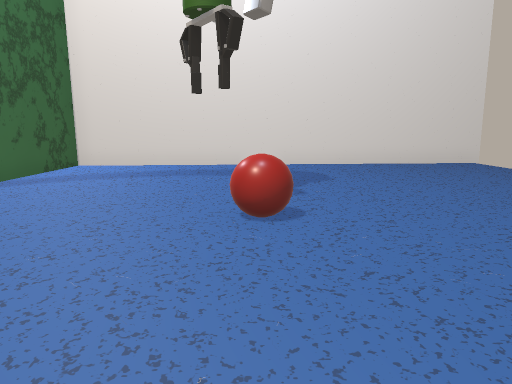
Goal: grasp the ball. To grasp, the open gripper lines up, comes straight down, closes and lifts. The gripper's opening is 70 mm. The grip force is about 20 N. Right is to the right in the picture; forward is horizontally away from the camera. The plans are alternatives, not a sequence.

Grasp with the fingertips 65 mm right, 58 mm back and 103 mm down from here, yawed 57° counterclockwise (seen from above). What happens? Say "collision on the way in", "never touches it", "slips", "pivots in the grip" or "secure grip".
slips

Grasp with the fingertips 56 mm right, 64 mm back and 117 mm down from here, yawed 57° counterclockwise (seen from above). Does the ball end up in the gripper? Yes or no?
No

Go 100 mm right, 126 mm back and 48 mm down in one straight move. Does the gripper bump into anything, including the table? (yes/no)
no

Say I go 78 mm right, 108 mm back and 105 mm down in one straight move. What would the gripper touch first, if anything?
The ball

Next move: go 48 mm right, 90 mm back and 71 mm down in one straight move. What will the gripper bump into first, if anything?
Nothing
